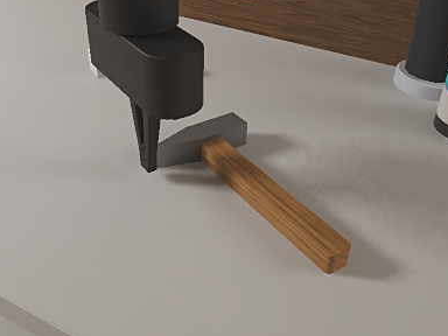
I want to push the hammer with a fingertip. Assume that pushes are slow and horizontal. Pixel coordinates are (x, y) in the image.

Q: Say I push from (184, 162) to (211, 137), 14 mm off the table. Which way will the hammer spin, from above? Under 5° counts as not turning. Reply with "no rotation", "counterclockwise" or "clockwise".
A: clockwise
